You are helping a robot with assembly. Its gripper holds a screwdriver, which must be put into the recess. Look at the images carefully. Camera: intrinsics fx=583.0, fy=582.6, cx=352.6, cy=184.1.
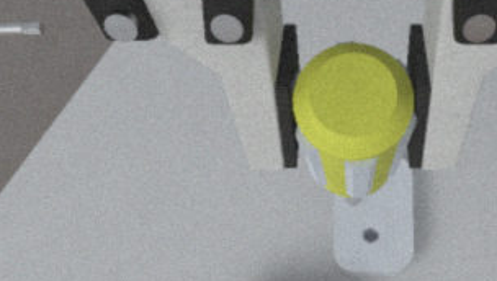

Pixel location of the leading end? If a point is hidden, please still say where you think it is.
(353, 197)
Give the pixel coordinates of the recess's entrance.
(370, 234)
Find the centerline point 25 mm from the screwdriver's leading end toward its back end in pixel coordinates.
(353, 186)
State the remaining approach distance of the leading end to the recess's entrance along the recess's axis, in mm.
Can't tell exactly when looking along the axis: about 47 to 74 mm. A side view would settle it.
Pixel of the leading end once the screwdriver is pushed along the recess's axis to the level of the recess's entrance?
(363, 234)
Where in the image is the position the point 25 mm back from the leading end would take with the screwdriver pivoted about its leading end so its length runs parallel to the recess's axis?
(346, 174)
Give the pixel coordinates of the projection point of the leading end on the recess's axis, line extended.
(362, 197)
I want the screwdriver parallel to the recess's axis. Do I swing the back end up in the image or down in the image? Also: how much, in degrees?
9 degrees up
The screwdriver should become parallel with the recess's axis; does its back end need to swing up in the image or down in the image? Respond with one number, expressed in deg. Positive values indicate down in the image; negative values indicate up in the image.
-9
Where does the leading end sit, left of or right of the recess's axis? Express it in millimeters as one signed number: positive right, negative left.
-3.2
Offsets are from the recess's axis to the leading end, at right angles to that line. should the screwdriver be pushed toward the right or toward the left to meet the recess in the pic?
toward the right
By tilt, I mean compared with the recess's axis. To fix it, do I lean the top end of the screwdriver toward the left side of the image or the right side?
Left side
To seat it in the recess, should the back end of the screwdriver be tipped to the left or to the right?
left
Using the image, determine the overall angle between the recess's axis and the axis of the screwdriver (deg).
10
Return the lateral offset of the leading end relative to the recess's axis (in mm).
3.3
